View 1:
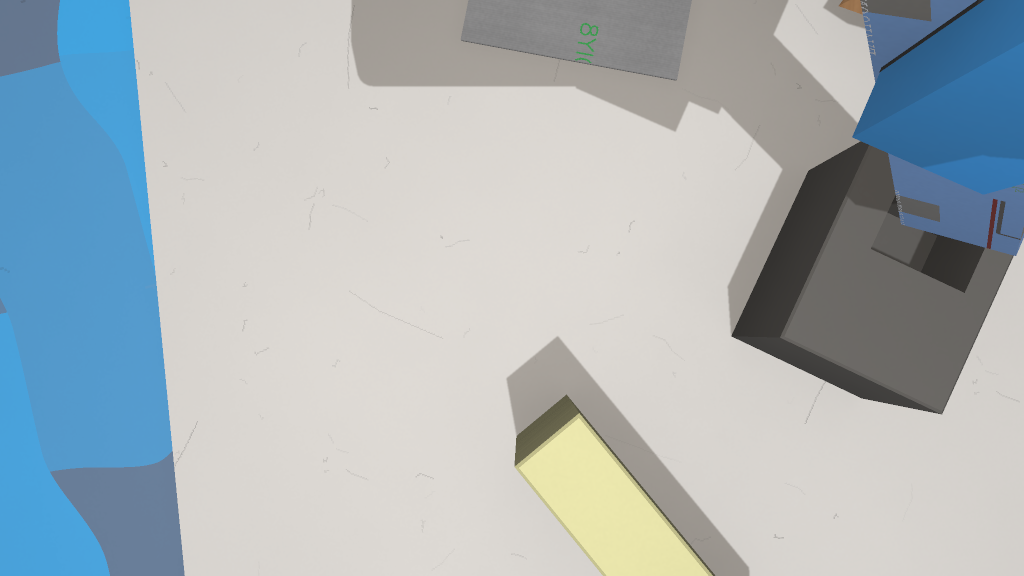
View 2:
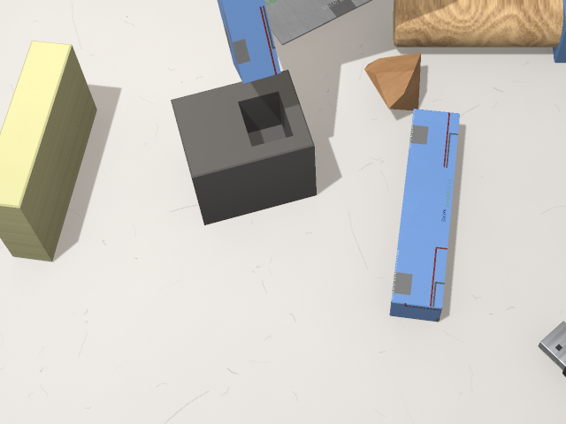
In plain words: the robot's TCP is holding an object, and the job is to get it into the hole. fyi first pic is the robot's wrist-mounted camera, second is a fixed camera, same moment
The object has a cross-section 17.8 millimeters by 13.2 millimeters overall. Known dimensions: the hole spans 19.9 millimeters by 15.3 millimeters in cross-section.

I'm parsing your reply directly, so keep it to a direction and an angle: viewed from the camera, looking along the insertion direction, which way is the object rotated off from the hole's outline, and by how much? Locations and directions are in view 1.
counterclockwise 2°

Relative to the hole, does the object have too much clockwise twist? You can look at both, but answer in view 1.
No.

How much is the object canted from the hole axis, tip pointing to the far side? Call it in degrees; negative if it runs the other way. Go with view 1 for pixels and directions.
25

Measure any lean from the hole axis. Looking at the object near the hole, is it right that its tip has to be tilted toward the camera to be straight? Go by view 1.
Yes

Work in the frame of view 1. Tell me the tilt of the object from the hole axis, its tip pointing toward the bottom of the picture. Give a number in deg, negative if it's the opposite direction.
17

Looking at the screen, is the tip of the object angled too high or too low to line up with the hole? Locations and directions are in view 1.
Too low

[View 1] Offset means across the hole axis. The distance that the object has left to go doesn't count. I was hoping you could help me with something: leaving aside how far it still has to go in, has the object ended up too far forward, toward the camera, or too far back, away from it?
forward

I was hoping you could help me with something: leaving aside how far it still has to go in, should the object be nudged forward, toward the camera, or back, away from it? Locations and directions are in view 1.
back
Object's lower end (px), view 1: [971, 204]
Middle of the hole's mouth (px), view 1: [933, 235]
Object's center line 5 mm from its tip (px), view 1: [972, 194]
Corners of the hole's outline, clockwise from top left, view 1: [903, 178], [996, 222], [964, 292], [870, 248]
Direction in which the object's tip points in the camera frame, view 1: [0.47, 0.23, 0.85]
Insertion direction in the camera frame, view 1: [0.01, 0.05, 1.00]
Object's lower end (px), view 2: [256, 69]
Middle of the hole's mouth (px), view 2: [265, 118]
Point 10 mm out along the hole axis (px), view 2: [263, 103]
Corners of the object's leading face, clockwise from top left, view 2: [233, 64], [269, 53], [281, 73], [243, 84]
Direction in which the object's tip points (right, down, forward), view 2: [0.20, 0.81, 0.55]
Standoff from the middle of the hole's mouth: 22.6 mm
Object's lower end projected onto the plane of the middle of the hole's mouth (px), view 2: [261, 105]
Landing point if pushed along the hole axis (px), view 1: [907, 222]

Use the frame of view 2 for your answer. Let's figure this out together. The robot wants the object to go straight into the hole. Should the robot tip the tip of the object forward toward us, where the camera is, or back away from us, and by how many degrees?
Back away from us, 29 degrees.
